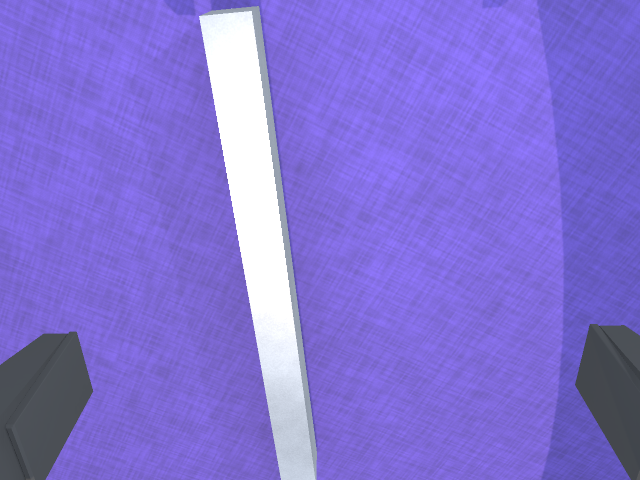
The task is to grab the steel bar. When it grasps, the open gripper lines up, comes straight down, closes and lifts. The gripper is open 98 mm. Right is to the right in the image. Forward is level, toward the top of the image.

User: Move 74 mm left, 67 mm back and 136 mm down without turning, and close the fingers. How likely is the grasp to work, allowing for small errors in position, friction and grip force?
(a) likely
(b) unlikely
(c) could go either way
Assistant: b
